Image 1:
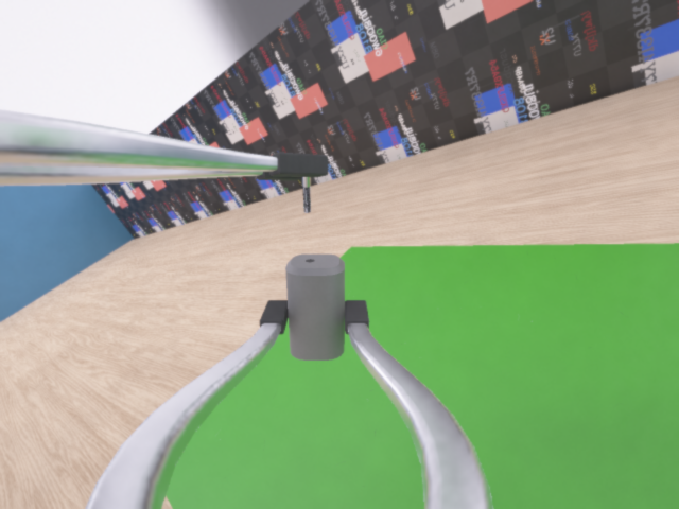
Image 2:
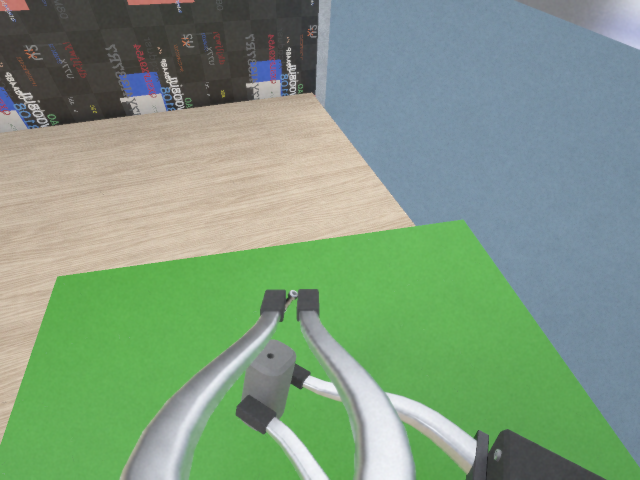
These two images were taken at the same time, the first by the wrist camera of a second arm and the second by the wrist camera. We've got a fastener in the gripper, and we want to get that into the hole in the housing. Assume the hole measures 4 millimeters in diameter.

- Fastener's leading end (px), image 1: (307, 211)
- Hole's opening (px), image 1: (310, 260)
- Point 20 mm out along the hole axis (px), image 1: (308, 215)
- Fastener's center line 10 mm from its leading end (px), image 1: (306, 190)
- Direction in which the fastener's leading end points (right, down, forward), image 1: [-0.03, 0.77, 0.64]
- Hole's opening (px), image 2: (270, 355)
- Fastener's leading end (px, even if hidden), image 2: (273, 323)
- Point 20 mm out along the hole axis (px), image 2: (276, 325)
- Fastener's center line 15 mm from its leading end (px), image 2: (287, 303)
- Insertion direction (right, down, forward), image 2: [-0.20, 0.90, 0.38]
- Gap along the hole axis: 21 mm
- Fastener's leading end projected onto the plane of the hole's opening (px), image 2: (267, 355)
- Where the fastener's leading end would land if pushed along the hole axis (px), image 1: (308, 259)

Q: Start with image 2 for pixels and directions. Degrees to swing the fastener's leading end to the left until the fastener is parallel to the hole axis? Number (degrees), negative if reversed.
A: -18

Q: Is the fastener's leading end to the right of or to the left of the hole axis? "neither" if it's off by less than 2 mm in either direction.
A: neither

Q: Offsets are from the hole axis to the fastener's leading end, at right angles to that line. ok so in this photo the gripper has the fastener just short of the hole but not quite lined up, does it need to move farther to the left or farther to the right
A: farther to the right

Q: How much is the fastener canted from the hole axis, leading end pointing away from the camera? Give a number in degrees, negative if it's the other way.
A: 8

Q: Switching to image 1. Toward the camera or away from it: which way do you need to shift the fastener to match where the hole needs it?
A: Toward

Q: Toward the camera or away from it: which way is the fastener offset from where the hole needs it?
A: Away
